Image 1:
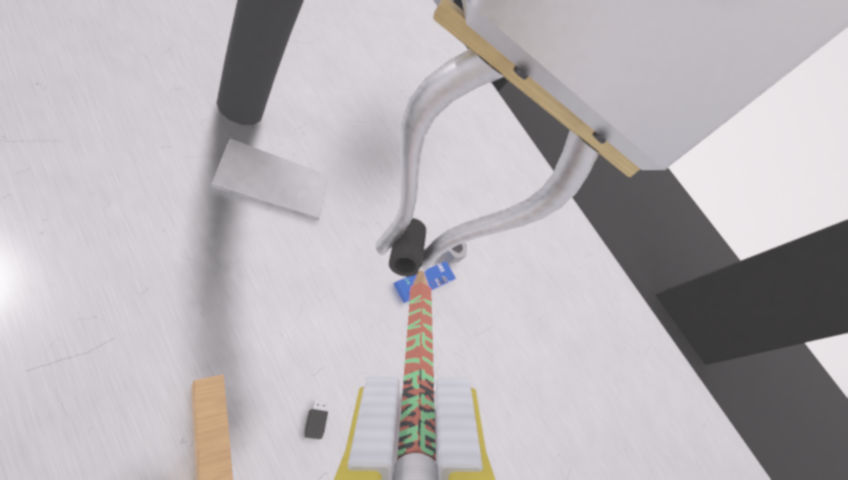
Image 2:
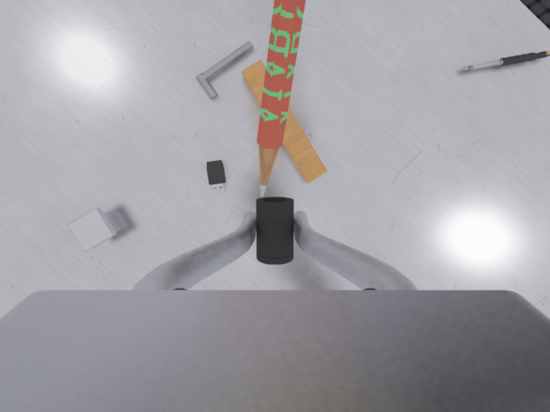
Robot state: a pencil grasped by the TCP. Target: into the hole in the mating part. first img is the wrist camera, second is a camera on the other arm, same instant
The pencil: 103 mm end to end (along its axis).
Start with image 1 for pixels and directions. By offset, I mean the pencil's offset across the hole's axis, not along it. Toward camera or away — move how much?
2.9 mm away from the camera.
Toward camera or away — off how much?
2.9 mm toward the camera.
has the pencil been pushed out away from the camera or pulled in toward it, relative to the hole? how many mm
pulled in toward the camera, 2.9 mm
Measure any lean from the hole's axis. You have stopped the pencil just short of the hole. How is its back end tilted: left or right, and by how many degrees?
Right, 2.0°
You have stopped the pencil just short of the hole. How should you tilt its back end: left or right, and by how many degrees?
Left, 2.0°
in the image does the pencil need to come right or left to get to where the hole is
left
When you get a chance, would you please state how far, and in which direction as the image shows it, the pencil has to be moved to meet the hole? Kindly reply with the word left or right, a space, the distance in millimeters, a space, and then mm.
left 7.1 mm
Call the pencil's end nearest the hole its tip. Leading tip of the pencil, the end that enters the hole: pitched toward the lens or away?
Away
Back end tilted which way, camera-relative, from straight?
Toward the camera.
